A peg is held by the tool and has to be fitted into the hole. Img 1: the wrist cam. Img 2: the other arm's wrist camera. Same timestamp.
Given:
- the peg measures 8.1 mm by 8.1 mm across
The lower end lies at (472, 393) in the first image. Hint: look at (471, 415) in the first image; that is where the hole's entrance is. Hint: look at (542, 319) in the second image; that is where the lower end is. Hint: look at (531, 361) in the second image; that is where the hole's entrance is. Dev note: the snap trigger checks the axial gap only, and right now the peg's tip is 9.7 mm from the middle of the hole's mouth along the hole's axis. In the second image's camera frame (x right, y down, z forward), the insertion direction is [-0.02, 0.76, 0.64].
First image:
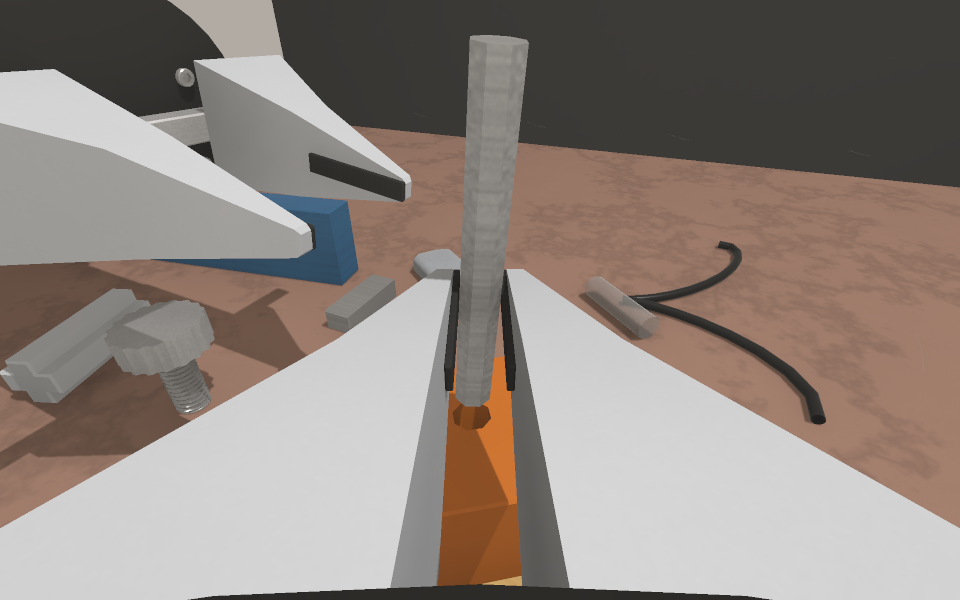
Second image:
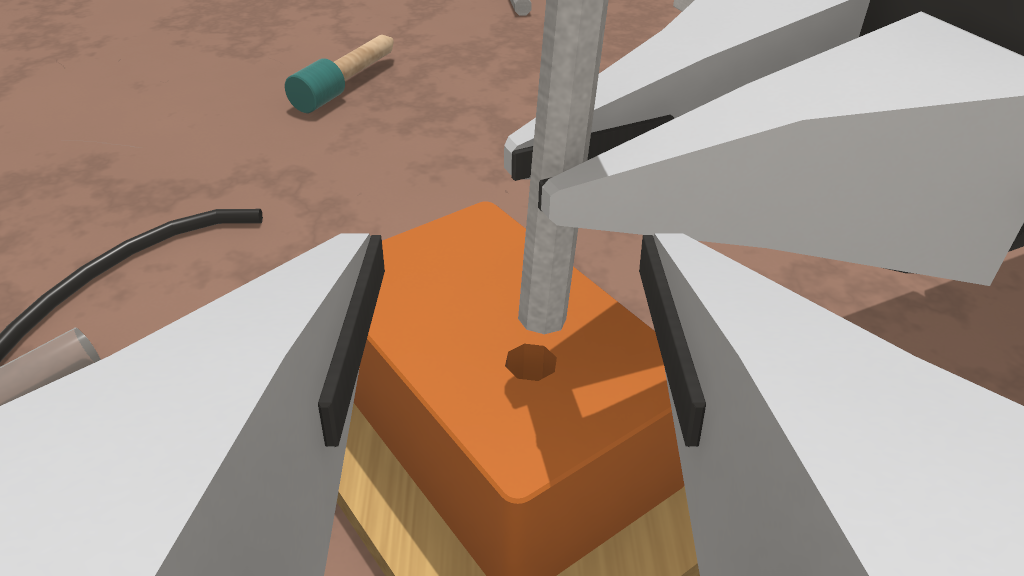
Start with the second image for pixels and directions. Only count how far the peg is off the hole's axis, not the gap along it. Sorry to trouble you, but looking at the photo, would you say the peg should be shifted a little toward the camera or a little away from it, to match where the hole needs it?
toward
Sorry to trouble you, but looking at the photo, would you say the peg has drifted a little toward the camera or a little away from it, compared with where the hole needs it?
away
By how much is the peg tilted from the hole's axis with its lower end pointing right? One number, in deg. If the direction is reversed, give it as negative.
-3
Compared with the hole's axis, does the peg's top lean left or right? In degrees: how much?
3° right
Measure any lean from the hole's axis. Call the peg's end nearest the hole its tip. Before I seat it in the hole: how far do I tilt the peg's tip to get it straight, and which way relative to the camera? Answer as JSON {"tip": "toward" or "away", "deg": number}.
{"tip": "away", "deg": 5}
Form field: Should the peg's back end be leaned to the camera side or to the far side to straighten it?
The back end should be leaned 5° to the camera side.
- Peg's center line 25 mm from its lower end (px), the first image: (478, 311)
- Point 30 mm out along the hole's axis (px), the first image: (470, 318)
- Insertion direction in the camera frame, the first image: [0.00, 0.84, 0.53]
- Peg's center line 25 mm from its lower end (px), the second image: (555, 197)
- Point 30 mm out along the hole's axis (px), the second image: (536, 232)
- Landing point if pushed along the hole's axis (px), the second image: (540, 357)
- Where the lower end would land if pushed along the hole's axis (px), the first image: (472, 421)
